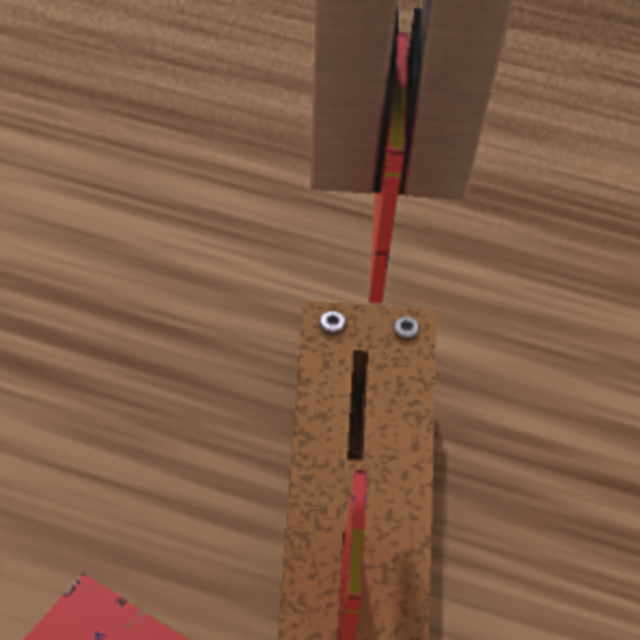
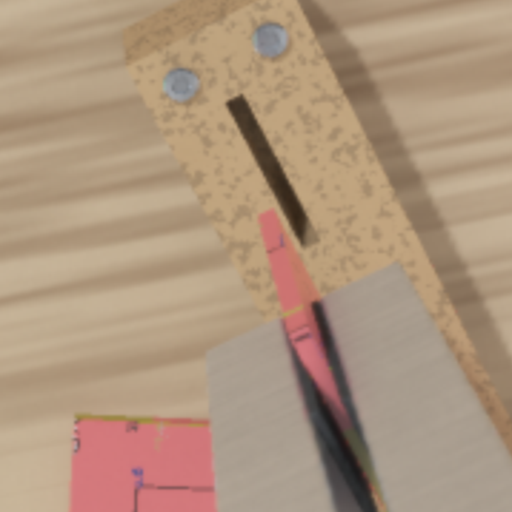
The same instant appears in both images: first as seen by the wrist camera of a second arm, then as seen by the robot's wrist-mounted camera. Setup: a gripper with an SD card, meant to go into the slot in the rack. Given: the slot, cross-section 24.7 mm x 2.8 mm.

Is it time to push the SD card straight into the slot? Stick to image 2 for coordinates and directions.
Yes. It's lined up and straight, so guide it straight in.
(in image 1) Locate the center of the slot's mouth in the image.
(358, 404)
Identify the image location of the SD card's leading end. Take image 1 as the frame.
(378, 246)
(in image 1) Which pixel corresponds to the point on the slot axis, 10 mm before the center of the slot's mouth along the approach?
(362, 368)
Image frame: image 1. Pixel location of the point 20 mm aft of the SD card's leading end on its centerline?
(390, 151)
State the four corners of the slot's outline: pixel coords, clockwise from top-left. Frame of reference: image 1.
(353, 349), (368, 351), (363, 461), (347, 460)
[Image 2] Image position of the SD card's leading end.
(310, 296)
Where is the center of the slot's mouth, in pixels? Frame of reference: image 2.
(273, 173)
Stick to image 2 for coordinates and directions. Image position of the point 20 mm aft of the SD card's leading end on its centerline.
(334, 374)
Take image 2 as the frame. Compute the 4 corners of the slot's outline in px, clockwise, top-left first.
(224, 102), (243, 93), (321, 241), (303, 250)
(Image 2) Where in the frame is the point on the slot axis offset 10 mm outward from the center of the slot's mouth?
(281, 198)
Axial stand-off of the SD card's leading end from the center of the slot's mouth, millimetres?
40.6 mm
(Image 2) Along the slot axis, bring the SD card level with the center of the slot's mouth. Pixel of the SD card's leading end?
(272, 175)
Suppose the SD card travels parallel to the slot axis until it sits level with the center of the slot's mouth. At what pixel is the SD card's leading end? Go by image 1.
(356, 405)
